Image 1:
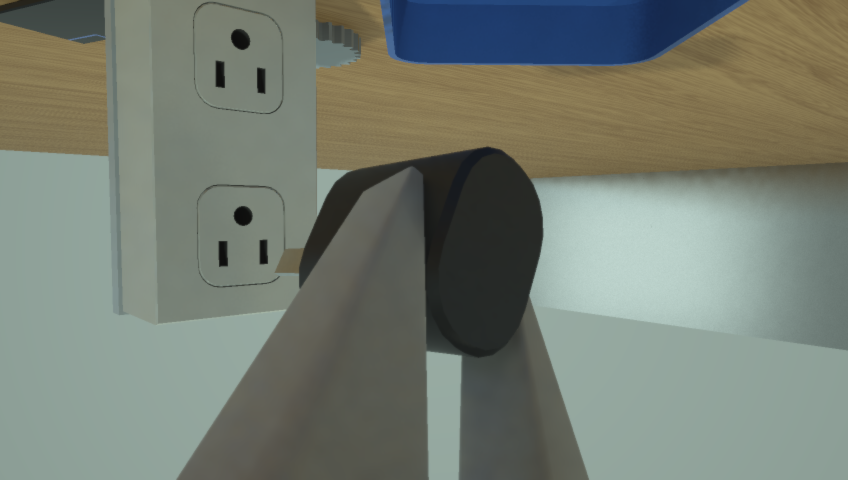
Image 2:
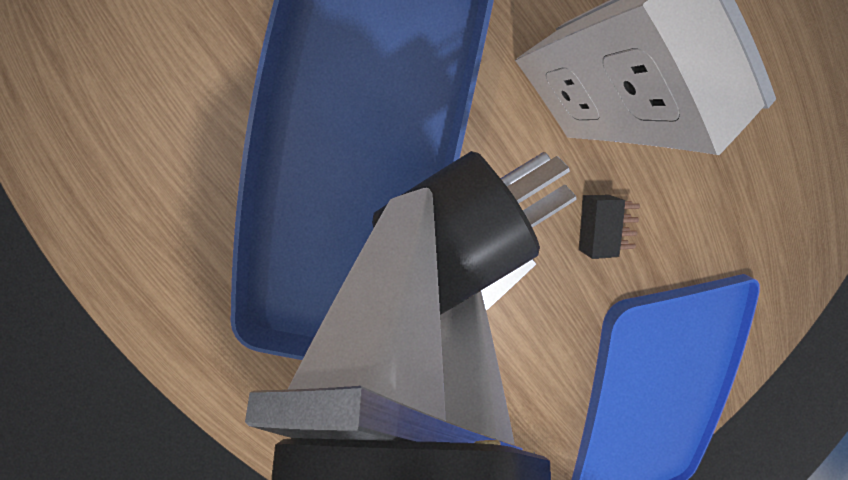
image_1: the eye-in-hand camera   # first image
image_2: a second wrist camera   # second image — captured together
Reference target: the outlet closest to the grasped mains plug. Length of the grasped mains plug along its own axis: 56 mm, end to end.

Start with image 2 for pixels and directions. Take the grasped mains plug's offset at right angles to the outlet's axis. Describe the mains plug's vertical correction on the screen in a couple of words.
Move it up
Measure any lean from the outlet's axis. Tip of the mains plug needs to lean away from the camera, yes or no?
Yes
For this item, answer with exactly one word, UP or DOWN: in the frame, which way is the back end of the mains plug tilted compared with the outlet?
UP
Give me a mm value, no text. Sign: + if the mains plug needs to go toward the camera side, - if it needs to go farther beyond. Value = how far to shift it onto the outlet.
-2
